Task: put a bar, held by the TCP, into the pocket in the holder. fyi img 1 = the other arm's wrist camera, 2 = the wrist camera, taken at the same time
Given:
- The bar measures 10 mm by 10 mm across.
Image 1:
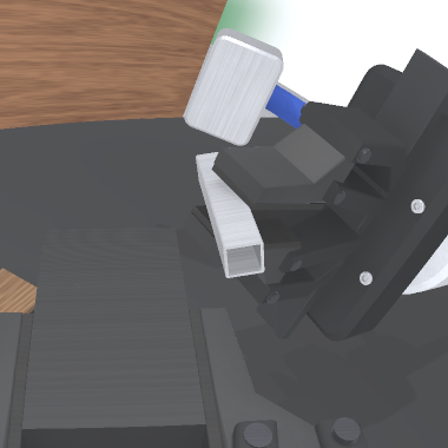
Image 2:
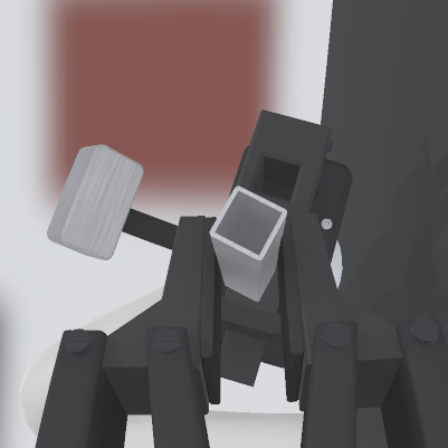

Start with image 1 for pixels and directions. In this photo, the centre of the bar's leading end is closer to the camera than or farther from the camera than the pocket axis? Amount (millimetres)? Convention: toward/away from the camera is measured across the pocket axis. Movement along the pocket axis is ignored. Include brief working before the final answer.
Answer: Image 1: tip at (244, 260), pocket at (129, 259)
Image 2: tip at (249, 276), pocket at (276, 176)
Let g be the gap along the axis, d the offset away from image 1's camera, and s the offset to the right in image 1
s ≈ 27.6 mm
In image 1 it looks -1.4 mm out along the axis: 0.63 g - 0.76 d + 0.13 s = -1.4
In image 2 it looks -5.1 mm across the axis (right is positive): 0.91 d - 0.42 s = -5.1
Solving: g = 0.7 mm, d = 7.1 mm
So: farther, 7.1 mm

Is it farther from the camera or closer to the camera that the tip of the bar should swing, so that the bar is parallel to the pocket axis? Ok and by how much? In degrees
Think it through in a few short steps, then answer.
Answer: Tip at (244, 260)
30 mm back along its center line: (223, 196)
If it were straight, that would be at (224, 194)
The difference has a component of 1.3 px farther from the camera
At about 2.86 px/mm, that's 1.3 / 2.86 = 0.5 mm
Its tail end leans asin(0.5 / 30) = 1° that way, so its tip points closer to the camera
So: farther, 1°

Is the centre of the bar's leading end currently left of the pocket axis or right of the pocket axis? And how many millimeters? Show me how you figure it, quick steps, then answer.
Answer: Tip at (244, 260), pocket at (129, 259)
Gap along the axis ≈ 0.8 mm
Pushed straight in, it lands at (244, 262)
Its miss has a component of 114.0 px right
Scale that way ≈ 4.14 px/mm
Offset = 114.0 / 4.14 = 27.5 mm
So: right, 27.5 mm

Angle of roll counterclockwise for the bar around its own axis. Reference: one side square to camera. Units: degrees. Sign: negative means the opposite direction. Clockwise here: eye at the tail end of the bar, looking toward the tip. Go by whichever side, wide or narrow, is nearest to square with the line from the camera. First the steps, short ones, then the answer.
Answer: Across its tip, its midline runs from (224, 263) to (264, 257)
Square to the camera, that would run from (225, 266) to (263, 254)
So it's rolled about 11° counterclockwise
So: 11

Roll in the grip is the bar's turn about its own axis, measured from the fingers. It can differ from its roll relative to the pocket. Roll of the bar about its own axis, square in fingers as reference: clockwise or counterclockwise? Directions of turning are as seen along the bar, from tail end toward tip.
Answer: clockwise

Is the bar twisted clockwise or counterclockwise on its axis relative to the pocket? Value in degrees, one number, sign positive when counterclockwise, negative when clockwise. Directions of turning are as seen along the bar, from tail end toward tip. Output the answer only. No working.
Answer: -11

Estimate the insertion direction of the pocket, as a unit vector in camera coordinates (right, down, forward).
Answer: [0.06, 0.73, -0.68]

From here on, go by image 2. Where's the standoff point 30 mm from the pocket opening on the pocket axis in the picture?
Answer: (280, 126)

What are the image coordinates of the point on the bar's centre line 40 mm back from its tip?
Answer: (248, 234)

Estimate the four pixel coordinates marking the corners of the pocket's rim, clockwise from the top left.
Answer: (263, 154), (300, 164), (290, 199), (252, 189)

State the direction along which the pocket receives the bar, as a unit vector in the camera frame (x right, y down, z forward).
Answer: [0.00, 0.25, 0.97]

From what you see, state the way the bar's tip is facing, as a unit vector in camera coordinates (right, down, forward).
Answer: [-0.02, 0.26, 0.97]

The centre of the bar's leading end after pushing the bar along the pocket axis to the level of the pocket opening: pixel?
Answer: (250, 277)
